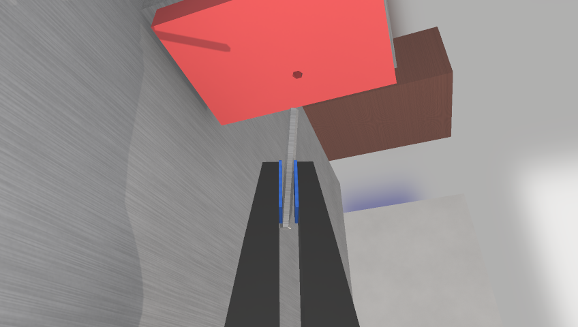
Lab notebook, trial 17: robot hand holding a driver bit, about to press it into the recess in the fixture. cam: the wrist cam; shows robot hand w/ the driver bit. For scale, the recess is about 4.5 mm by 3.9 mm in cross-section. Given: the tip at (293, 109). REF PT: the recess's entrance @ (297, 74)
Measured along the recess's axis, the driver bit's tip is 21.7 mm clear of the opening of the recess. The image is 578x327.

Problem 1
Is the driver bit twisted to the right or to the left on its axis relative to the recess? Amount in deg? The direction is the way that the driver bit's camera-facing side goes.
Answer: Hard to tell from this view: somewhere between 2 deg left and 33 deg right. A closer look or another angle would help.
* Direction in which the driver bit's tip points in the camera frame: [0.06, -0.92, 0.39]
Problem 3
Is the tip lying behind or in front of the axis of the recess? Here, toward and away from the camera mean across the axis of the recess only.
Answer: In front
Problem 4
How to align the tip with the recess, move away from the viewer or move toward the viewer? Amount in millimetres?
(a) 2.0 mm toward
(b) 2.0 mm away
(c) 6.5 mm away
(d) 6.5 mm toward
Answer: b
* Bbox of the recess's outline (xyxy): [292, 70, 302, 78]
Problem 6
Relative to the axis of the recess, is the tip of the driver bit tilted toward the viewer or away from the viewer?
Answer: Toward
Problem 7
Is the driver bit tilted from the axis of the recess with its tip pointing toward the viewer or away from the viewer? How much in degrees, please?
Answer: 13 deg toward
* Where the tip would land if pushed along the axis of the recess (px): (293, 71)
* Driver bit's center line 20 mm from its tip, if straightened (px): (294, 151)
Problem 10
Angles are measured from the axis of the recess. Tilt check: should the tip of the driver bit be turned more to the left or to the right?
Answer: left
